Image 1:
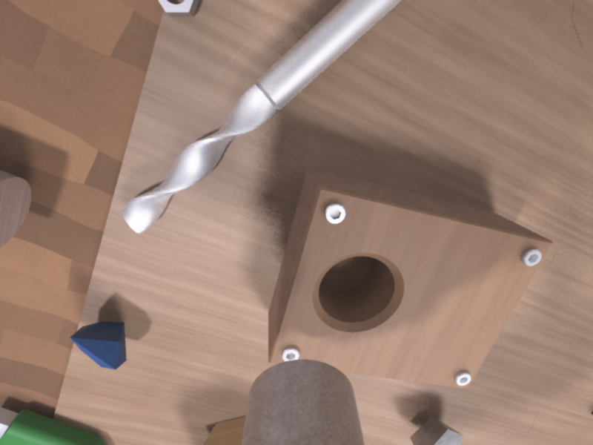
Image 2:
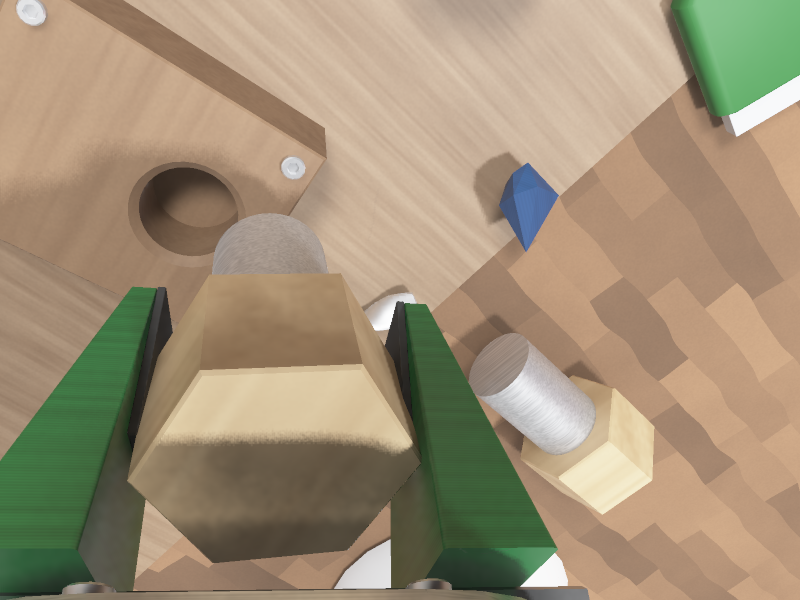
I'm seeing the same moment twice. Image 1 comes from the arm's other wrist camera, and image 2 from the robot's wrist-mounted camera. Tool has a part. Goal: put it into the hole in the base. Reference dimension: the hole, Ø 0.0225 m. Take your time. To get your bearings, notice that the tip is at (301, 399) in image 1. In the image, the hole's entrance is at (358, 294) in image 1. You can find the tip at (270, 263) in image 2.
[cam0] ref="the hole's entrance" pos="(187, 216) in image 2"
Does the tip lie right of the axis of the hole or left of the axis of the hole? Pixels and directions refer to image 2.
Right

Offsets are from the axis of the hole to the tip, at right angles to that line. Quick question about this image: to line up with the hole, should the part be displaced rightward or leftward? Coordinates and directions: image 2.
It should be displaced leftward.

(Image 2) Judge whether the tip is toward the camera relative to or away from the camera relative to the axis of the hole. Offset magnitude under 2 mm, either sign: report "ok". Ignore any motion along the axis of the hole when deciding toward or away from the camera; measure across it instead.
Toward

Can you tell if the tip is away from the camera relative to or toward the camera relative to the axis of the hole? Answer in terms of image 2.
Toward

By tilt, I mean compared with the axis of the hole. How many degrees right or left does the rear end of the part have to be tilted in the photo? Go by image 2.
4° left.
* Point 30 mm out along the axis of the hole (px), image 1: (399, 381)
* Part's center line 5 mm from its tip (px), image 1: (302, 422)
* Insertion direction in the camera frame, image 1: [-0.09, -0.37, 0.93]
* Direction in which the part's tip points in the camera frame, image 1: [-0.01, -0.38, 0.93]
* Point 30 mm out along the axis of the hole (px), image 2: (164, 277)
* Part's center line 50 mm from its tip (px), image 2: (279, 428)
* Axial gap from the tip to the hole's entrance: 26.5 mm
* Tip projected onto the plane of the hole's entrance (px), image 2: (275, 212)
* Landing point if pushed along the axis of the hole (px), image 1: (292, 319)

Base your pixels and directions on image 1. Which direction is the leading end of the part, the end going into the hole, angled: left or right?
right
